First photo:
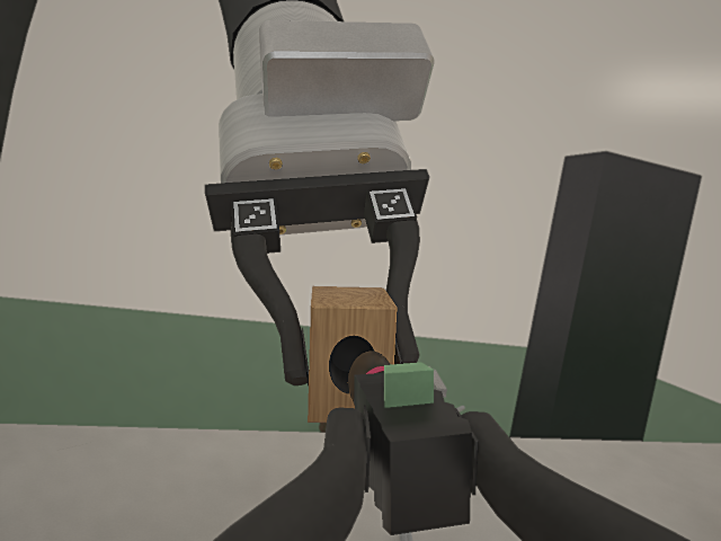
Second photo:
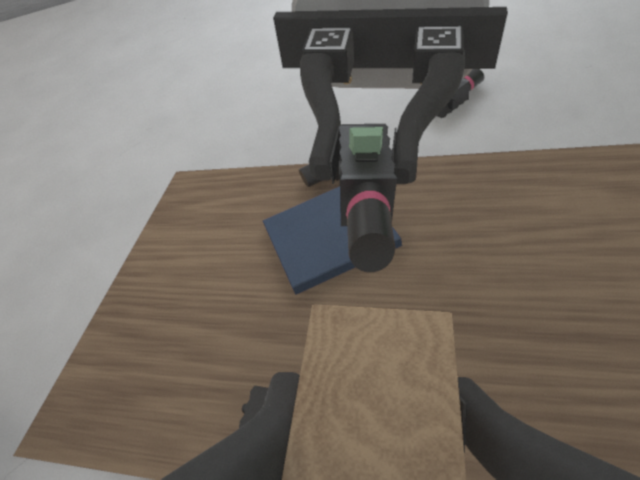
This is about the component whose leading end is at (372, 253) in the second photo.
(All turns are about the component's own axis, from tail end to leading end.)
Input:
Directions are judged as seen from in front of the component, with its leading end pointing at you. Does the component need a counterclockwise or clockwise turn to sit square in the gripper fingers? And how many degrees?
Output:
Counterclockwise, 3 degrees
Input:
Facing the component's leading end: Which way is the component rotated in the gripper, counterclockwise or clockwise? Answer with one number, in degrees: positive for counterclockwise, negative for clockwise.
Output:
-3
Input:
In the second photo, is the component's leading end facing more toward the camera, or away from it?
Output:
Toward
